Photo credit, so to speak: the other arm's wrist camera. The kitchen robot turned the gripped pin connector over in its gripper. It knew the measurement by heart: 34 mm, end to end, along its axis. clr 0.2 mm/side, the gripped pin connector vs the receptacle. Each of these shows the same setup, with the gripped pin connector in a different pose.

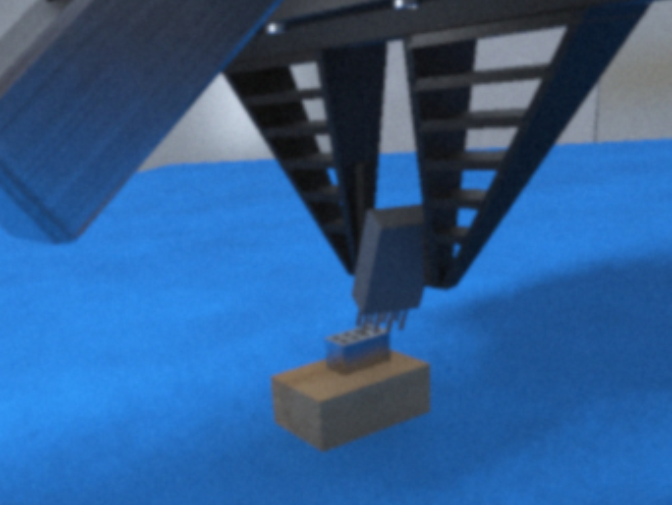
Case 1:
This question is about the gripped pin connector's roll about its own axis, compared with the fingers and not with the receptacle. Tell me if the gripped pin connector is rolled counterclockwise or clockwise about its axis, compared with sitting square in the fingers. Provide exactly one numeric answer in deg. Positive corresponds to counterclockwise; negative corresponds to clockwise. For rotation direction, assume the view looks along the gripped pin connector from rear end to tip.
-30
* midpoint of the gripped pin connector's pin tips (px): (378, 327)
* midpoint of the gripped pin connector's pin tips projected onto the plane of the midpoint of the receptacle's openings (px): (379, 332)
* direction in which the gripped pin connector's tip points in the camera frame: [-0.01, 0.70, 0.71]

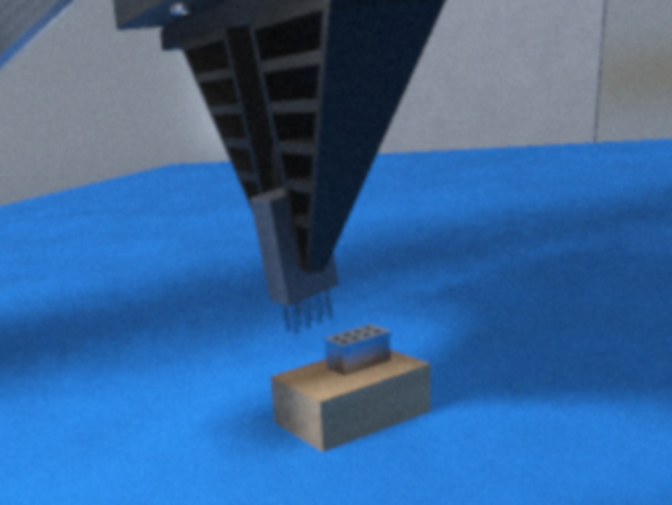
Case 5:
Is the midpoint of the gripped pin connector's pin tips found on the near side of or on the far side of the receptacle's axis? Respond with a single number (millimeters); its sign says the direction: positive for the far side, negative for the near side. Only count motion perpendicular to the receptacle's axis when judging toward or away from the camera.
-9.0
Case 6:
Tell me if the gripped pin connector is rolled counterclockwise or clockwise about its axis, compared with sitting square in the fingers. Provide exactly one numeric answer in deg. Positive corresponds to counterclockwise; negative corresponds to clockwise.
11
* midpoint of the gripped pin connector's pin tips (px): (309, 324)
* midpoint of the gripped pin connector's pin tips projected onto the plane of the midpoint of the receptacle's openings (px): (311, 349)
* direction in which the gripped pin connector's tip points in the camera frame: [0.22, 0.88, 0.41]

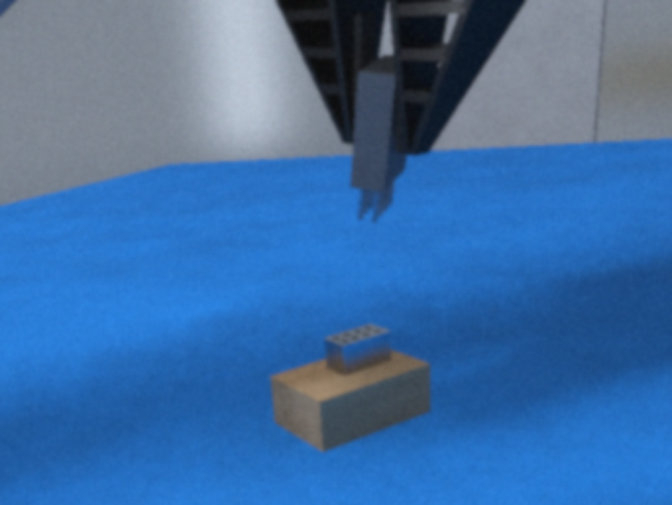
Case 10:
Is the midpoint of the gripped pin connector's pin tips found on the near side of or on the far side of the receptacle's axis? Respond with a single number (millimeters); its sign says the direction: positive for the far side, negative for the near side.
-1.0
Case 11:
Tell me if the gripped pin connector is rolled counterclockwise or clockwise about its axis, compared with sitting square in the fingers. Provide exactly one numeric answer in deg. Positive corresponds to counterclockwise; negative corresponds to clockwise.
31
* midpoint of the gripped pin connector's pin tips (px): (375, 211)
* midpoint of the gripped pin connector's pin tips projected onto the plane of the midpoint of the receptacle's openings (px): (379, 334)
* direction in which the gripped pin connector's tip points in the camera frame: [0.05, 0.80, 0.60]

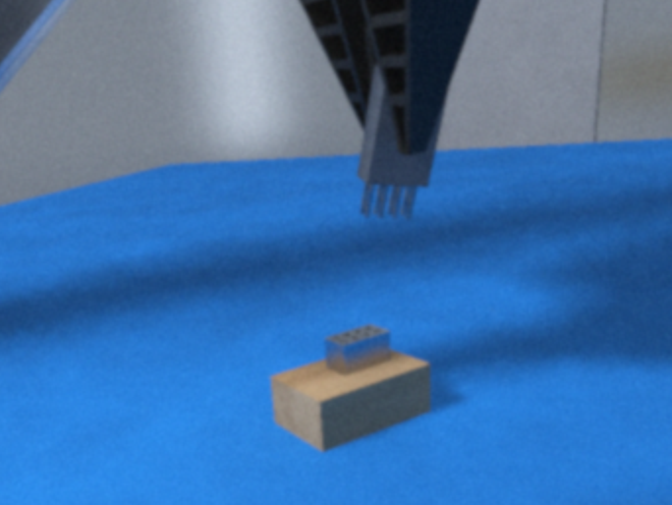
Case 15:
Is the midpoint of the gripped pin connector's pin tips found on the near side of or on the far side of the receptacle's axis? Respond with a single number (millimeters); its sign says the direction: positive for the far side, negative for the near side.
2.1
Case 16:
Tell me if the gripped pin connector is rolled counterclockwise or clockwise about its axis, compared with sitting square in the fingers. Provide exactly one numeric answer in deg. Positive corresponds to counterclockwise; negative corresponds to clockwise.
-3
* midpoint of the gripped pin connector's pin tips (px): (385, 216)
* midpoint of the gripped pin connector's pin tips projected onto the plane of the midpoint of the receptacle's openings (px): (388, 330)
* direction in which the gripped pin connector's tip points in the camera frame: [-0.07, 0.88, 0.47]

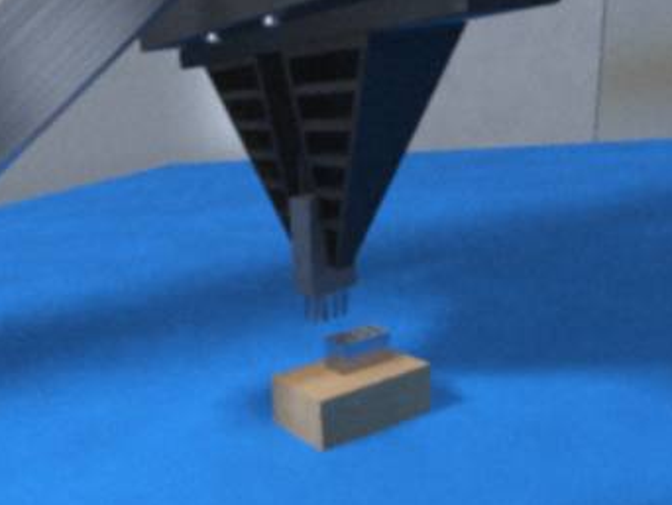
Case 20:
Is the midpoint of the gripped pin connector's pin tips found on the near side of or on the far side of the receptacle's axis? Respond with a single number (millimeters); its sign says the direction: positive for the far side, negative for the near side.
12.2
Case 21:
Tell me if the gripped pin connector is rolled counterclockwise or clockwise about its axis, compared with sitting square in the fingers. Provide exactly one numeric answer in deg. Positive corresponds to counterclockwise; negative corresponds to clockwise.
9
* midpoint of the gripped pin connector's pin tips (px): (326, 317)
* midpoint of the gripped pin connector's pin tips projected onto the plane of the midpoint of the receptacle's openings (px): (326, 321)
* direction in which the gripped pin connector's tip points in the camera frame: [0.09, 0.91, 0.41]

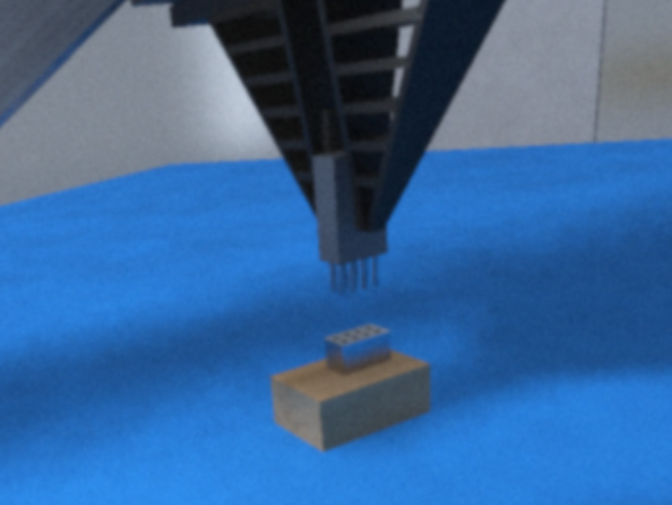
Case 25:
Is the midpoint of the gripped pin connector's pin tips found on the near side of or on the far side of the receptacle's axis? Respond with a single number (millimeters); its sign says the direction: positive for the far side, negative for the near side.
0.0
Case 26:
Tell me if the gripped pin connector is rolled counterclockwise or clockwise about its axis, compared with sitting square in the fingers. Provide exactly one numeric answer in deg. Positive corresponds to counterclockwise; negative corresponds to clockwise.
0
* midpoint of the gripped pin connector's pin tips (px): (355, 289)
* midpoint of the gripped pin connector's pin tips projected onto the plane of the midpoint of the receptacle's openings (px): (357, 334)
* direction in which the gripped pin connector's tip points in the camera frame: [0.12, 0.92, 0.37]

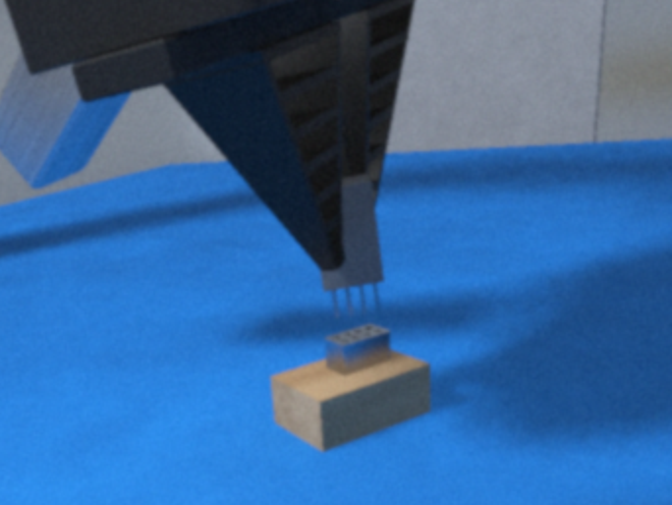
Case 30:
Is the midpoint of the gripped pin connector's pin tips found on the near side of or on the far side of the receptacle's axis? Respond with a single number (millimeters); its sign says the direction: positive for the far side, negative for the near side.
2.1
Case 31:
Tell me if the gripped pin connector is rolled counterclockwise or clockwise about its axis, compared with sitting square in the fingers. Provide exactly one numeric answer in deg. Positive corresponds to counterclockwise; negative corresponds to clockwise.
24
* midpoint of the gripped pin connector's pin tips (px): (357, 311)
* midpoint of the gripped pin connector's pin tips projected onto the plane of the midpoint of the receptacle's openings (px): (358, 331)
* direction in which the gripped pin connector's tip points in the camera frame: [0.22, 0.88, 0.42]
